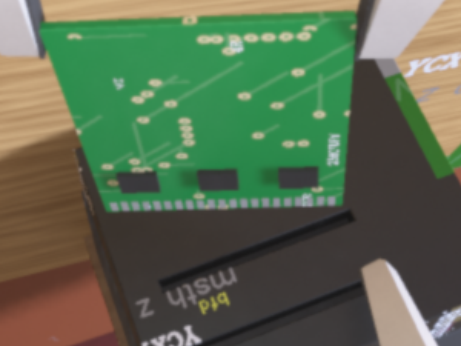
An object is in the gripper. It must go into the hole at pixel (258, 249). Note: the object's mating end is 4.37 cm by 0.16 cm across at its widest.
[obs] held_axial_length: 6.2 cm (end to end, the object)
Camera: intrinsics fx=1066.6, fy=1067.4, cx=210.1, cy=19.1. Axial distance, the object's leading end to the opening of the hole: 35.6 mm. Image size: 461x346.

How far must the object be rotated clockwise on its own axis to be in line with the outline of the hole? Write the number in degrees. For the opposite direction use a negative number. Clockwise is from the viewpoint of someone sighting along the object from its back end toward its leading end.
-21
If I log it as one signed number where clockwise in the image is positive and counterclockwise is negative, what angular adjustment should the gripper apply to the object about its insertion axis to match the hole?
-21°
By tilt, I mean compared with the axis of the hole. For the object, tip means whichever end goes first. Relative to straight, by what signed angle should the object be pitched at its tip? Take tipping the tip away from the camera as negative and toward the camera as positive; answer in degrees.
-3°
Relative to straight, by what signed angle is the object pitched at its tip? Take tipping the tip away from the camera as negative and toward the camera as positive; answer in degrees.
+3°
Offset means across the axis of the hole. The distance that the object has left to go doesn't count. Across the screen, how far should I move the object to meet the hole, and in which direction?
7.9 mm to the right
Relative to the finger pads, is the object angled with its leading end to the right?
yes
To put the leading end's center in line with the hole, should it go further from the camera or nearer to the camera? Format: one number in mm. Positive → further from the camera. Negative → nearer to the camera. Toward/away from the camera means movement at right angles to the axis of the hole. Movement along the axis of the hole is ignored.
4.2
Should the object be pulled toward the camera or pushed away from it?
pushed
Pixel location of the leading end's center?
(223, 204)
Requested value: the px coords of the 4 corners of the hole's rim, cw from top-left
(158, 280), (350, 208), (355, 220), (163, 292)
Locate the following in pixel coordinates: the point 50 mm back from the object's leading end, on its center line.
(203, 65)
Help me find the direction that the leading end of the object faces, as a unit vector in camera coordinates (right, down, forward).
[0.07, 0.55, 0.83]
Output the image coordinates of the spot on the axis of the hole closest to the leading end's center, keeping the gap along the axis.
(268, 188)
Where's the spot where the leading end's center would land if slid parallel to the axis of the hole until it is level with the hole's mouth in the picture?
(219, 263)
